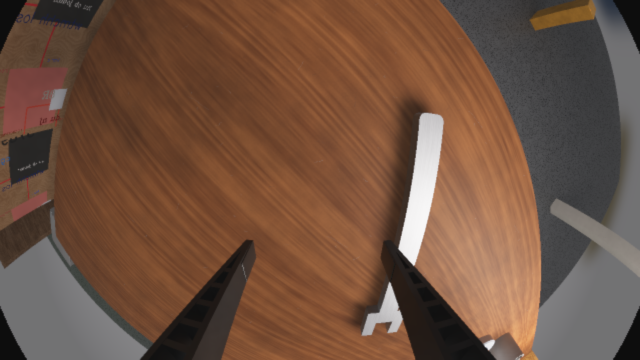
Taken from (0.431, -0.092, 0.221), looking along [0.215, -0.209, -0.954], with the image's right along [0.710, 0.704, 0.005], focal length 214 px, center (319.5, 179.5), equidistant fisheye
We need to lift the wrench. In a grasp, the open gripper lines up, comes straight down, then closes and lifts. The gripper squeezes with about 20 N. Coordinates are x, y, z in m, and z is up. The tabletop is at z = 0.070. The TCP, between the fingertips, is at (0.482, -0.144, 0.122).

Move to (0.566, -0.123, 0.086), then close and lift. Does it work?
No

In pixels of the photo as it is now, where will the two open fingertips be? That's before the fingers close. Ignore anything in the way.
(363, 266) and (441, 258)

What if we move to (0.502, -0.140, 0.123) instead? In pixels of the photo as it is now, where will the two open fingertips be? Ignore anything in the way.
(284, 266) and (405, 262)

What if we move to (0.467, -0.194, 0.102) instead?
(210, 255) and (305, 262)

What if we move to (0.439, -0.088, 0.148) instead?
(236, 126) and (438, 130)

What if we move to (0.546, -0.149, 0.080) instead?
(324, 267) and (407, 262)

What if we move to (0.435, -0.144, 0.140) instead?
(175, 207) and (325, 212)

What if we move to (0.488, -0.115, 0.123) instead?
(294, 226) and (426, 223)

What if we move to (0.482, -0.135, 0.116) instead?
(264, 234) and (390, 234)

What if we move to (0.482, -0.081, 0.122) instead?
(333, 175) and (460, 176)
